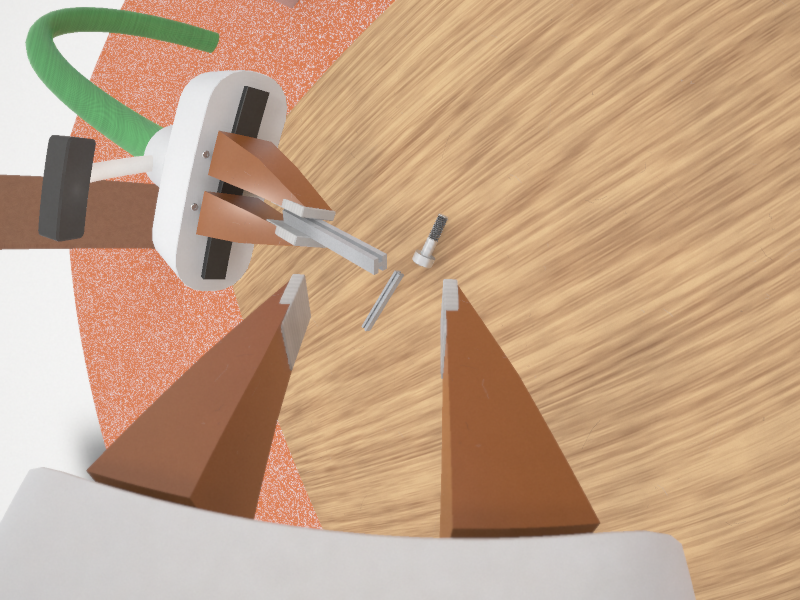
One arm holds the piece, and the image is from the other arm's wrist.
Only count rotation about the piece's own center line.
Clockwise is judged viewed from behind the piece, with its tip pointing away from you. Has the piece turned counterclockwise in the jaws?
no
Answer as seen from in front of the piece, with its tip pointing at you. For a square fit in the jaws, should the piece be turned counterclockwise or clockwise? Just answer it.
clockwise
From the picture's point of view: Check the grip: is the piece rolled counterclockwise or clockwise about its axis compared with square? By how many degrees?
counterclockwise, 25 degrees
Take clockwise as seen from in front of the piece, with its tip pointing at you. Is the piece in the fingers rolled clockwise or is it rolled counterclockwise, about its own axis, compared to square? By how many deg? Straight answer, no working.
counterclockwise, 25 degrees
